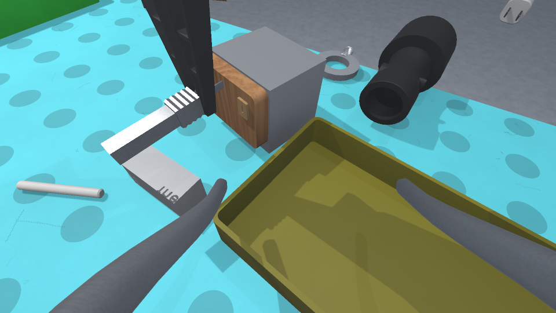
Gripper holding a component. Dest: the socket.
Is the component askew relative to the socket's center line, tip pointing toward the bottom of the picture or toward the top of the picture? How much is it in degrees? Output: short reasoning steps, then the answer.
Tip at (223, 84)
50 mm back along its center line: (127, 144)
If it were straight, that would be at (119, 133)
The difference has a component of 12.7 px toward the bottom of the picture
At about 2.66 px/mm, that's 12.7 / 2.66 = 4.8 mm
Its back end leans asin(4.8 / 50) = 6° that way, so its tip points toward the top of the picture
=> up, 6 deg

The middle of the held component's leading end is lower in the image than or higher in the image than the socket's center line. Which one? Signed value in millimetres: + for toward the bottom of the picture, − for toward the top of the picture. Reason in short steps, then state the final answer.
Tip at (223, 84), socket at (242, 109)
Gap along the axis ≈ 9.0 mm
Pushed straight in, it lands at (237, 77)
Its miss has a component of 30.8 px toward the top of the picture
Scale that way ≈ 1.94 px/mm
Offset = 30.8 / 1.94 = 15.9 mm
=> -15.9

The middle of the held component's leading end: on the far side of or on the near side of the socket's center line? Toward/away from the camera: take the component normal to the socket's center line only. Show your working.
Tip at (223, 84), socket at (242, 109)
Gap along the axis ≈ 9.0 mm
Pushed straight in, it lands at (237, 77)
Its miss has a component of 11.2 px to the near side
Scale that way ≈ 0.83 px/mm
Offset = 11.2 / 0.83 = 13.5 mm
=> near side
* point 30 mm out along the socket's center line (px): (196, 135)
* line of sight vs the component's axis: 66 deg
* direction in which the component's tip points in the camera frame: [0.68, -0.61, 0.41]
